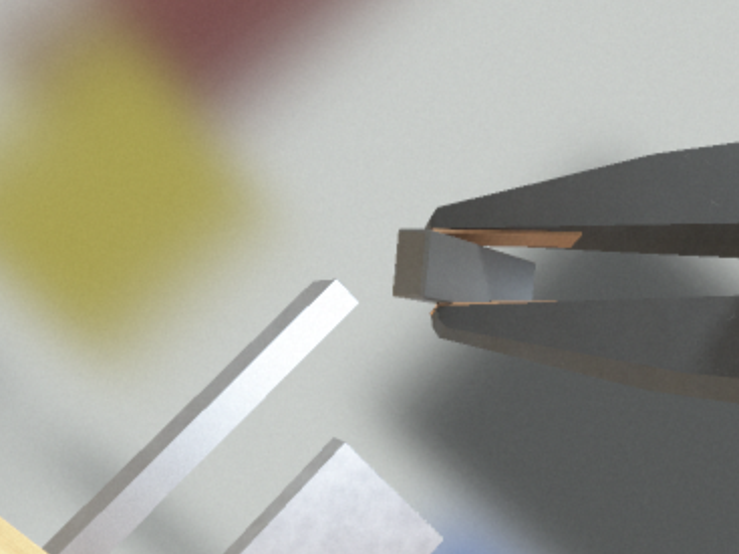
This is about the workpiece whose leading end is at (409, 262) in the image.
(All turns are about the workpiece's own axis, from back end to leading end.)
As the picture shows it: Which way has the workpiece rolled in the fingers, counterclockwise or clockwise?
Clockwise
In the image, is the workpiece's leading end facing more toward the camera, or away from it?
Toward
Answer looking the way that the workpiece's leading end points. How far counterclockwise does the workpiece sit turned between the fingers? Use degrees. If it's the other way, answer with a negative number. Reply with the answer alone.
+16
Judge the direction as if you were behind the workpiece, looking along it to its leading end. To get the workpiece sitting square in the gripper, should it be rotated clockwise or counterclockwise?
Clockwise
